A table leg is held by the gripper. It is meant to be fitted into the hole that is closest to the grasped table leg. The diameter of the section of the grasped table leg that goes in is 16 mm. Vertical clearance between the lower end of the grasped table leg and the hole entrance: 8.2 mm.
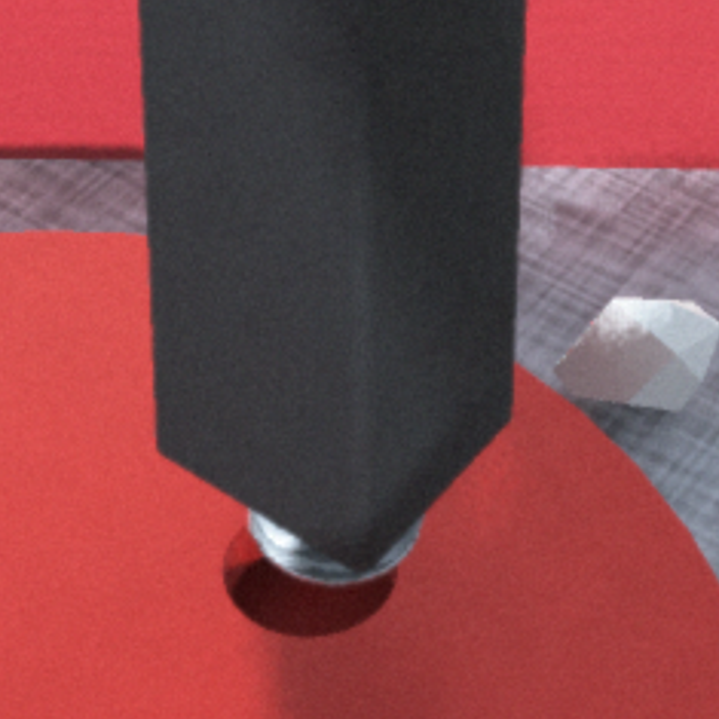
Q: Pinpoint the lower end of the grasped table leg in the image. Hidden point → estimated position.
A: [336, 519]
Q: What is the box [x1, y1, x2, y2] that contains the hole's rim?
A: [222, 499, 398, 637]
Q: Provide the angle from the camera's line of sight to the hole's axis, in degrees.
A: 39 deg
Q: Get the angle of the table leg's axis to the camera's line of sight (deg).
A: 38 deg
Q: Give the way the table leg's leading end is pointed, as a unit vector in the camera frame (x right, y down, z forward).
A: [-0.05, 0.55, 0.83]
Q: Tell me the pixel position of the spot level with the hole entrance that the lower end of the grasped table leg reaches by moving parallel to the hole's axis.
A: [339, 575]
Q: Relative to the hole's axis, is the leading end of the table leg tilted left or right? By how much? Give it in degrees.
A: Left, 2 deg
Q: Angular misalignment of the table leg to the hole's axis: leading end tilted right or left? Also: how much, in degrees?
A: Left, 2 deg
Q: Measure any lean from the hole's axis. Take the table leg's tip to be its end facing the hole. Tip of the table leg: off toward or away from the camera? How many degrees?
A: Away, 2°
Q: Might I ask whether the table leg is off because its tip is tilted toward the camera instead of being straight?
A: No
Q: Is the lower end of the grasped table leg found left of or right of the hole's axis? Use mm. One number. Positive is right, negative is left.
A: 3
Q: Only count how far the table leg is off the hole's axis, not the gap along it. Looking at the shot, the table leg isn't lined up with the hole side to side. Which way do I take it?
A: Left
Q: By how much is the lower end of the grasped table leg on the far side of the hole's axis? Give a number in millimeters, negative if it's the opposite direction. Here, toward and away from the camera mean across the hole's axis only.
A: -1
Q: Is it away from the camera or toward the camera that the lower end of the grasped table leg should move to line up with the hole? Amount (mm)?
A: Away, 1 mm
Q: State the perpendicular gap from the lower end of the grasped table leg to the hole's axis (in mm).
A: 3 mm
